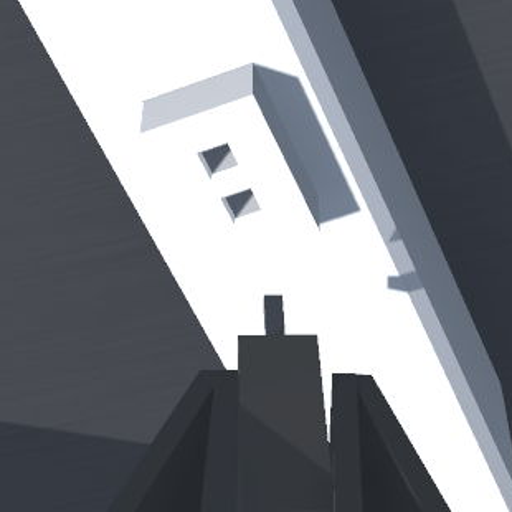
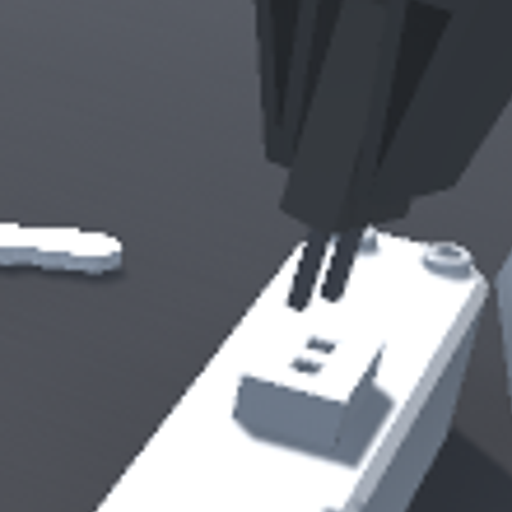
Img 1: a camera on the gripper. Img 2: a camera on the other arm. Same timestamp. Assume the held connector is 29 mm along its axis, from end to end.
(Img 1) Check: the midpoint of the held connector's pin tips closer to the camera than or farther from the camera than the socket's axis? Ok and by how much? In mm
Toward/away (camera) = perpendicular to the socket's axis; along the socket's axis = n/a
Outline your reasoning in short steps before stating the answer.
Img 1: leading end at (272, 327), socket at (231, 183)
Img 2: leading end at (313, 302), socket at (314, 355)
Let g be the gap along the axis, d the offset away from img 1's camera, and s the offset to the right in img 1
s ≈ 3.5 mm
In img 1 it looks 11.9 mm out along the axis: 0.58 g + 0.81 d - 0.02 s = 11.9
In img 2 it looks 4.7 mm out along the axis: 0.89 g - 0.38 d - 0.24 s = 4.7
Solving: g = 9.6 mm, d = 7.9 mm
Answer: 7.9 mm farther
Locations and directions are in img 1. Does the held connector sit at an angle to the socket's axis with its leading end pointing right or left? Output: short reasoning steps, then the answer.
Leading end at (272, 327)
20 mm back along its center line: (282, 487)
If it were straight, that would be at (273, 507)
The difference has a component of 8.0 px right
At about 13.79 px/mm, that's 8.0 / 13.79 = 0.6 mm
Its rear end leans asin(0.6 / 20) = 2° that way, so its leading end points left
Answer: Left
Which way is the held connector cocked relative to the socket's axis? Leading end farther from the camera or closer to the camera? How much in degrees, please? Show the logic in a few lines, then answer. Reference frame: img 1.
Leading end at (272, 327)
20 mm back along its center line: (282, 487)
If it were straight, that would be at (273, 507)
The difference has a component of 19.1 px closer to the camera
At about 9.8 px/mm, that's 19.1 / 9.8 = 1.9 mm
Its rear end leans asin(1.9 / 20) = 5° that way, so its leading end points farther from the camera
Answer: 5 degrees farther
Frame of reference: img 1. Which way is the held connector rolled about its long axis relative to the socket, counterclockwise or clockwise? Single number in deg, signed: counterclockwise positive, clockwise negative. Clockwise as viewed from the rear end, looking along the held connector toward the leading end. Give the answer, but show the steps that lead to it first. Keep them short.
Across its leading end, its midline runs from (263, 327) to (281, 327)
Matched to the socket, that would run from (264, 330) to (280, 324)
So it's rolled about 23° clockwise
Answer: -23
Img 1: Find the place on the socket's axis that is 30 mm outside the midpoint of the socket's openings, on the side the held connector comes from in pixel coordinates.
(225, 432)
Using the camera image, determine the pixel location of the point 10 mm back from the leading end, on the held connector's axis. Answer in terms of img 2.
(346, 202)
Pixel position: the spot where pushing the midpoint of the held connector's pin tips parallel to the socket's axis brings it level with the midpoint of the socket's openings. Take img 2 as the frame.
(291, 392)
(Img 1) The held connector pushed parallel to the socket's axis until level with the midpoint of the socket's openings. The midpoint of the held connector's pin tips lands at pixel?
(271, 256)
